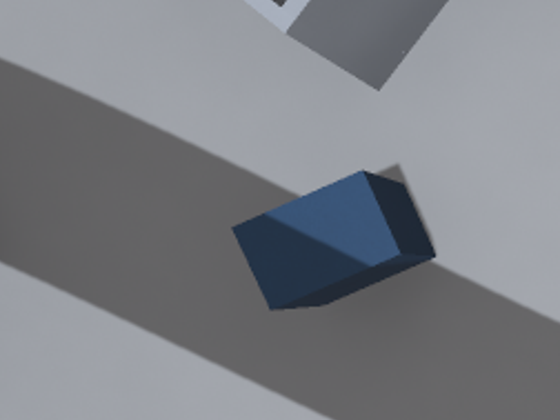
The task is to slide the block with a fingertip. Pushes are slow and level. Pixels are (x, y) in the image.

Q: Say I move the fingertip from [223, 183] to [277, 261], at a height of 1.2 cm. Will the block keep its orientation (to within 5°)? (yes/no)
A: no
